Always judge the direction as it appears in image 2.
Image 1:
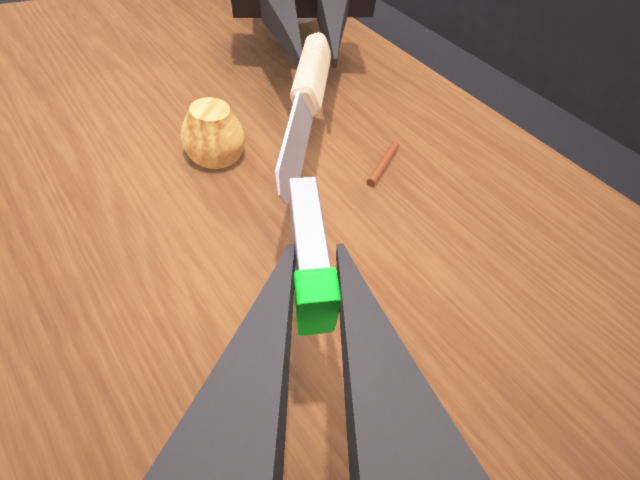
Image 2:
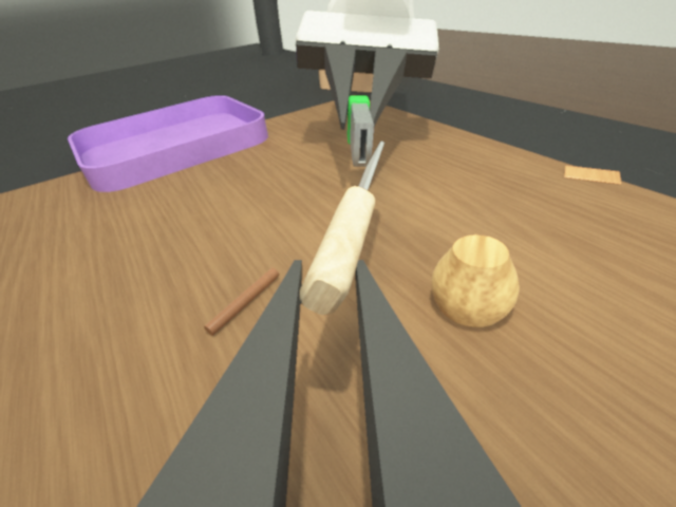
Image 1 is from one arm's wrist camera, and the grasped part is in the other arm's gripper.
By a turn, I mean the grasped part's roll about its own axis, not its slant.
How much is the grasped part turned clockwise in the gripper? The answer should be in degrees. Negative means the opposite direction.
24.3
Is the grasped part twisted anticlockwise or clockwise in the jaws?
Clockwise
